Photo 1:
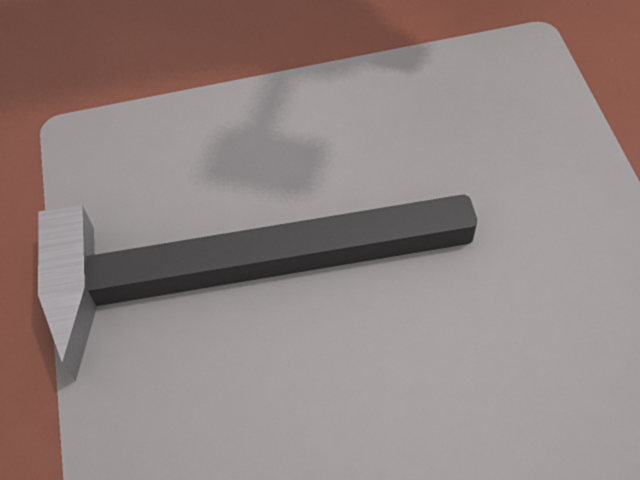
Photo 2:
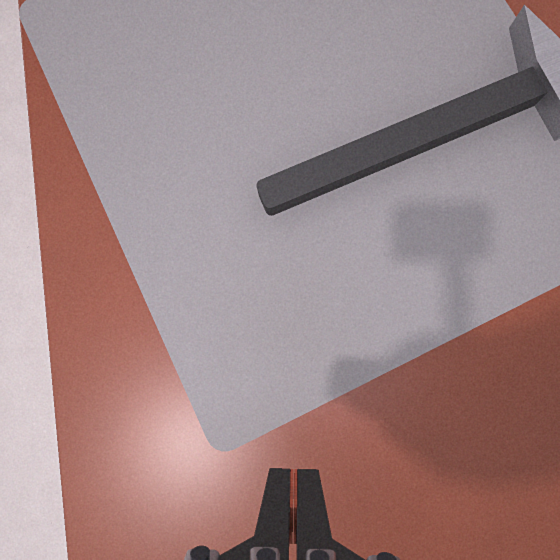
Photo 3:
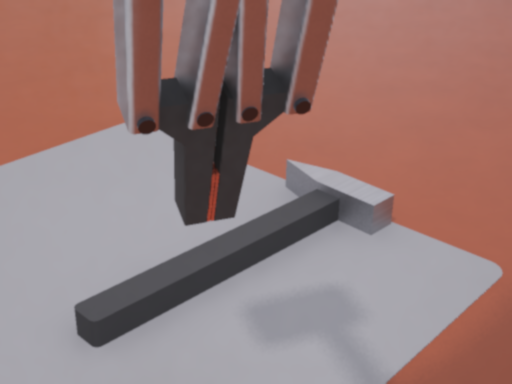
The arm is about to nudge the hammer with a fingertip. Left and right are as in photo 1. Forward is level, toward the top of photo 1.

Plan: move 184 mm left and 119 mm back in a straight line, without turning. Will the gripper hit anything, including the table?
No.
